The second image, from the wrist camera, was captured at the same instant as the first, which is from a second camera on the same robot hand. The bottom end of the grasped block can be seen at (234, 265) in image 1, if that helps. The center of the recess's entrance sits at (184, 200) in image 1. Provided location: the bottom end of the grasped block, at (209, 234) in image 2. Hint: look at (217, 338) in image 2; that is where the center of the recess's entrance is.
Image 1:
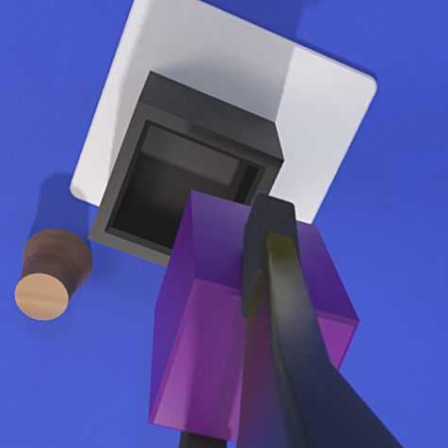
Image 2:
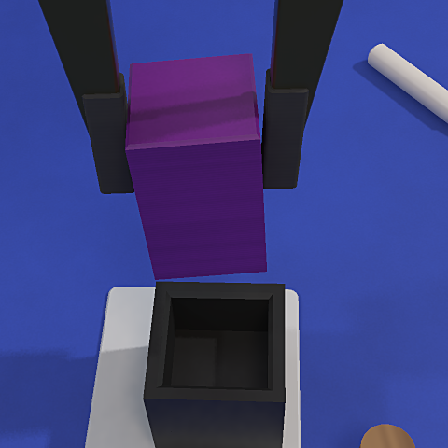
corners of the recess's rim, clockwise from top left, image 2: (170, 294), (268, 296), (267, 385), (161, 383)
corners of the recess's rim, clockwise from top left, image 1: (149, 126), (259, 170), (216, 267), (110, 229)
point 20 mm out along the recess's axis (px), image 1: (180, 231)

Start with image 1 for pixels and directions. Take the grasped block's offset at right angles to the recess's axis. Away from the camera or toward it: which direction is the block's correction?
Toward the camera.

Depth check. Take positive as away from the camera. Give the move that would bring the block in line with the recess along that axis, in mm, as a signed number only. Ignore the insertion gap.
-2.8

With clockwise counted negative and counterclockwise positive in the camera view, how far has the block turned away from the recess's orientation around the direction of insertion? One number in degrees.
+5°

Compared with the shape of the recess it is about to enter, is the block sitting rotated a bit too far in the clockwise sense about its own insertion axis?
No
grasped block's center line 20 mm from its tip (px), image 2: (202, 179)

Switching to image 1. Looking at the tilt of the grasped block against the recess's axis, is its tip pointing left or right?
left

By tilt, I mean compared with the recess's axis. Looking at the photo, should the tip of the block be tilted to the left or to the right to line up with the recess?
To the right.

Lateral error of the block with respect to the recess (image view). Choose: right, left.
Right

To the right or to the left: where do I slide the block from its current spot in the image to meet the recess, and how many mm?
To the left, 11.8 mm
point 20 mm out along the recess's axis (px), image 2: (214, 298)
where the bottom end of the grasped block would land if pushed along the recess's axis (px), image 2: (214, 301)
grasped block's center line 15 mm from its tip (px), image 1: (239, 295)
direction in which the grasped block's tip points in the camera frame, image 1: [-0.09, -0.41, 0.91]
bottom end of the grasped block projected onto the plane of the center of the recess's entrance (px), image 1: (232, 213)
